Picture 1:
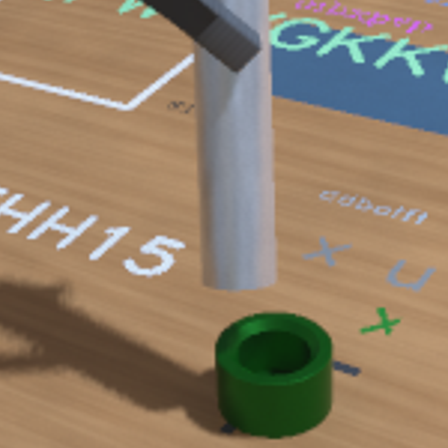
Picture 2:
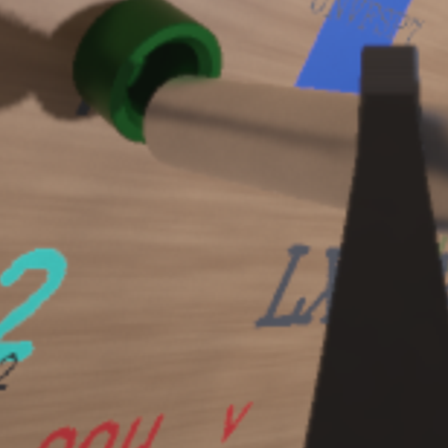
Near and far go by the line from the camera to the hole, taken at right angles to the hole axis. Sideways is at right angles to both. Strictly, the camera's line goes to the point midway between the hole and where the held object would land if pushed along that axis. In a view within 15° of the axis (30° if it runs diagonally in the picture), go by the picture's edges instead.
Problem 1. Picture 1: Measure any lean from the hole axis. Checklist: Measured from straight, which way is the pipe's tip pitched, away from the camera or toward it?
The tip is pitched 22° toward the camera.
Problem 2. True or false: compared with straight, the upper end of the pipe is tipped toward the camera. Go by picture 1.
False
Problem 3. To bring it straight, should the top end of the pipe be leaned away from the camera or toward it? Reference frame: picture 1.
Lean it 22 degrees toward the camera.
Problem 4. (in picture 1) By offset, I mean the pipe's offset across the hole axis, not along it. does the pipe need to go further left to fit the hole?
no
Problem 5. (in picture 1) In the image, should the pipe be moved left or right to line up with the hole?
Right
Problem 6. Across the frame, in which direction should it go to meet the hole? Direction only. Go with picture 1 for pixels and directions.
right
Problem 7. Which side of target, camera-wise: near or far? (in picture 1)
Far.
